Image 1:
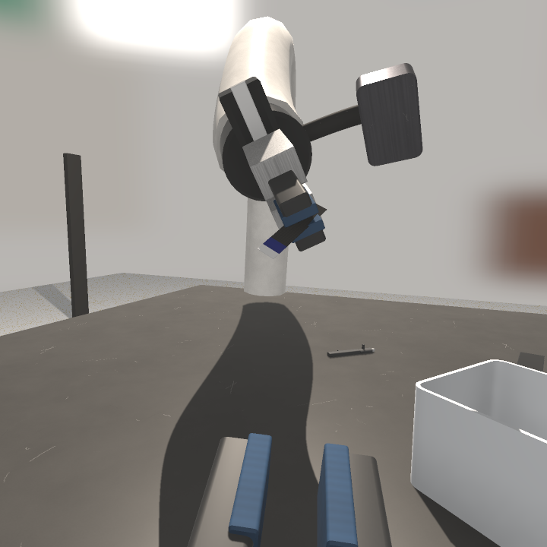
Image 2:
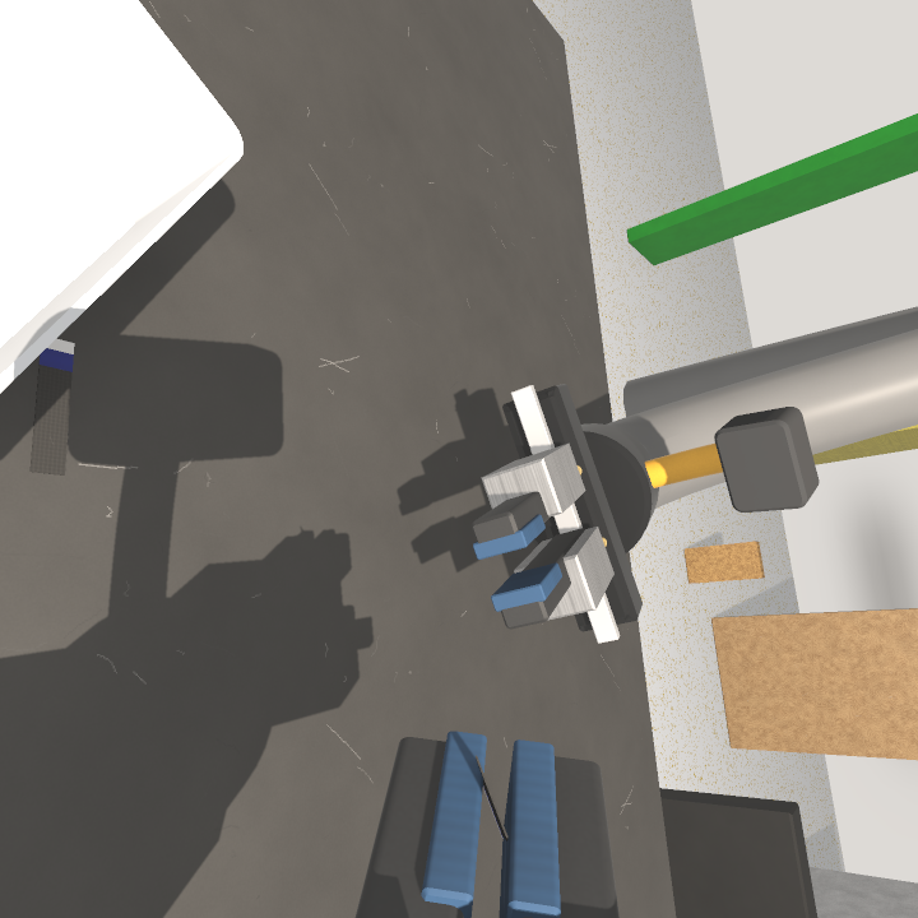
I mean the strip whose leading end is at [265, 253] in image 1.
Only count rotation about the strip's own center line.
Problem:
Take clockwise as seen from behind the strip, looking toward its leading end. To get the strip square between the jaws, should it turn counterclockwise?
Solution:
No
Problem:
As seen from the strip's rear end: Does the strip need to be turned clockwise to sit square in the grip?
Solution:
Yes
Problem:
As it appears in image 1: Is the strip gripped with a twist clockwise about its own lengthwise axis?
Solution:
Yes
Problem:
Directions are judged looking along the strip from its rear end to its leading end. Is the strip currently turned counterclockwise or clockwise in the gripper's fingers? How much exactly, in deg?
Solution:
29 deg counterclockwise
